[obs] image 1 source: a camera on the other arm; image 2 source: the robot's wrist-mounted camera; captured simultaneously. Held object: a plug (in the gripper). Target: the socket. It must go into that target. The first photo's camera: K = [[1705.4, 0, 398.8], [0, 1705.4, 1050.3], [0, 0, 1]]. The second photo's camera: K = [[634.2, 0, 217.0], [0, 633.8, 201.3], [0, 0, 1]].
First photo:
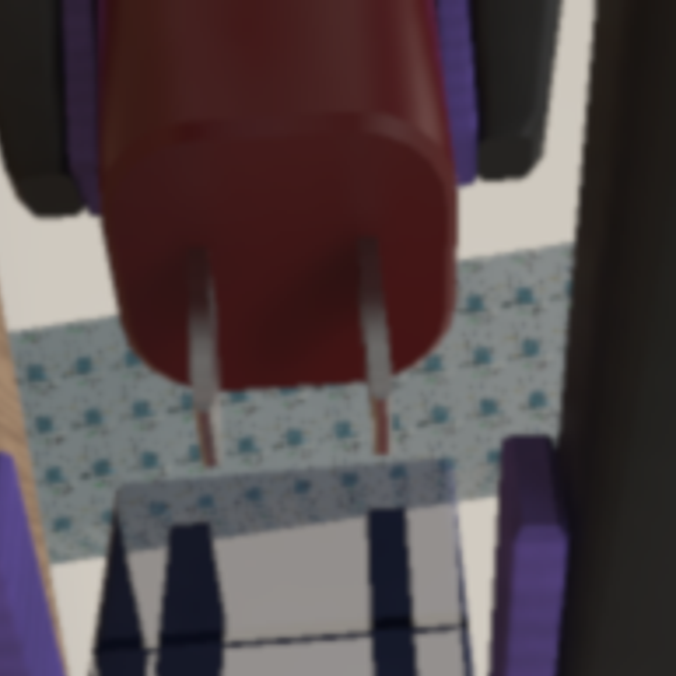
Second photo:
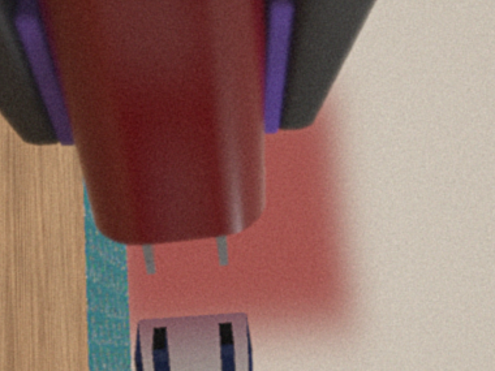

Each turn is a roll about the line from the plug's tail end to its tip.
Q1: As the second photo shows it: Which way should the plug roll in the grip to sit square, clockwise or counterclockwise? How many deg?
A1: clockwise, 3°
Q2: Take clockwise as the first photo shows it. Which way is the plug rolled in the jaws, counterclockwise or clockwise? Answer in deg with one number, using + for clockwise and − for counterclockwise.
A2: 3
